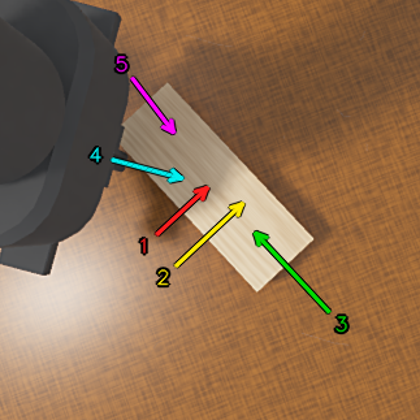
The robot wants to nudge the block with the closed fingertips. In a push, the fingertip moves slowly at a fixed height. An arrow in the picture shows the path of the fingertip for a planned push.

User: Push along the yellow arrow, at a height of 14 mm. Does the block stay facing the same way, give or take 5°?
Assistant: No.
